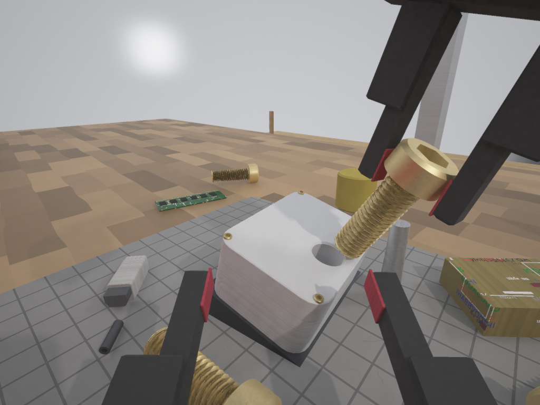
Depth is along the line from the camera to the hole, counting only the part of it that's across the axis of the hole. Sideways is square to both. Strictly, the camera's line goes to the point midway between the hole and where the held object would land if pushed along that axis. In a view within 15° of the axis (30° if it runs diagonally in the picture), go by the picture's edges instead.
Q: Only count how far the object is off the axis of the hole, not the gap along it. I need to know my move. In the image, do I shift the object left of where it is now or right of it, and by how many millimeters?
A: Left of it, 8.9 mm

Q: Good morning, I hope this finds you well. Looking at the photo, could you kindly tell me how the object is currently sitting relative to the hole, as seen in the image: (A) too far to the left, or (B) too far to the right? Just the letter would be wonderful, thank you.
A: B

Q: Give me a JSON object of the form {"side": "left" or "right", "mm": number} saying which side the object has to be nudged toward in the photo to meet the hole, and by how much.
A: {"side": "left", "mm": 8.9}

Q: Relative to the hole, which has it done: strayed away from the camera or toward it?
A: away

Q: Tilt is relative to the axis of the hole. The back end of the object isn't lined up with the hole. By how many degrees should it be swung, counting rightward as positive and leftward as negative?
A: -13°

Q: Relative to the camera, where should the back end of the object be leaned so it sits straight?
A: Away from the camera

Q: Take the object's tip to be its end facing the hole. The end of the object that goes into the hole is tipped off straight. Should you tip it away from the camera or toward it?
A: toward
